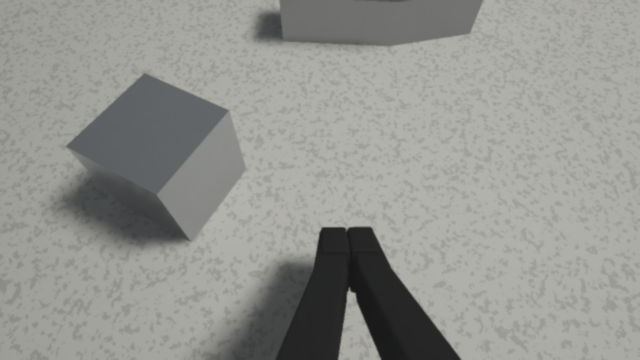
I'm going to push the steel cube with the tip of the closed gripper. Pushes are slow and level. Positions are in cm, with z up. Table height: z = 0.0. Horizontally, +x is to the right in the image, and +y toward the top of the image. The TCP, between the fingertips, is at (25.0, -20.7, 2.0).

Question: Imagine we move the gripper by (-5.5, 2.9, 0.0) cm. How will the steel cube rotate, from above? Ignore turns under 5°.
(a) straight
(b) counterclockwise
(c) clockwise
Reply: a
